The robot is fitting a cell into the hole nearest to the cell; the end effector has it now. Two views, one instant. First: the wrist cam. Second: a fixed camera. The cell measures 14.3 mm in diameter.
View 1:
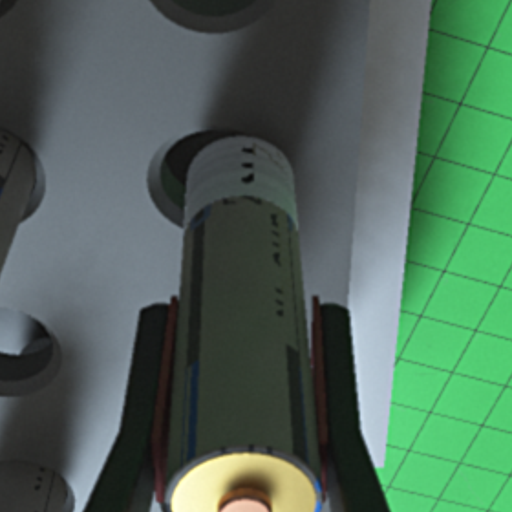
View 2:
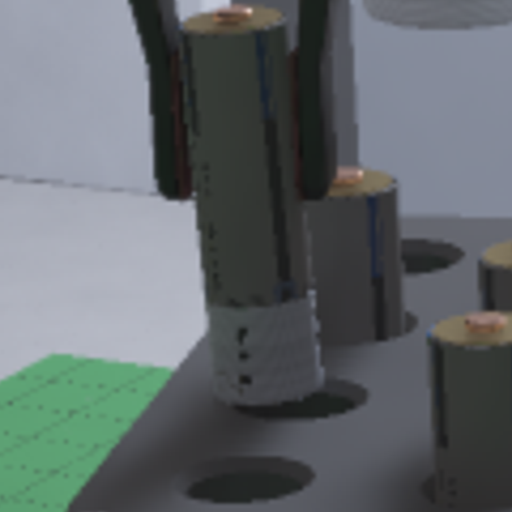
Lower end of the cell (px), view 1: (240, 179)
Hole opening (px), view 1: (212, 182)
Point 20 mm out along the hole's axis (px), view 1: (203, 280)
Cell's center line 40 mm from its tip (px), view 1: (243, 415)
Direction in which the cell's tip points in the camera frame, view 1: [-0.04, -0.44, 0.90]
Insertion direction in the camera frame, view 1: [0.00, -0.44, 0.90]
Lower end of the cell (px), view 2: (268, 389)
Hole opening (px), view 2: (300, 398)
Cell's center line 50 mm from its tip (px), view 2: (231, 19)
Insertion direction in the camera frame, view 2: [0.06, 0.96, 0.26]
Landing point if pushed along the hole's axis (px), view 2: (269, 402)
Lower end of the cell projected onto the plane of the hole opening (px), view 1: (240, 172)
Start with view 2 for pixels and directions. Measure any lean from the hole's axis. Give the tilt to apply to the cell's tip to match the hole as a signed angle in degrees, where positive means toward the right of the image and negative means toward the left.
-2°
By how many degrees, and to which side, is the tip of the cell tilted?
2° to the right
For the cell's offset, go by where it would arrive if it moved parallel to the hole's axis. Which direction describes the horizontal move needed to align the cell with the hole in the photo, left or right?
Right
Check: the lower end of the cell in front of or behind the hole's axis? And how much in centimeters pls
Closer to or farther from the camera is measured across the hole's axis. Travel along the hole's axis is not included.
In front, 0.07 cm
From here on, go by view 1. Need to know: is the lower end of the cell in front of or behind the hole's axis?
In front
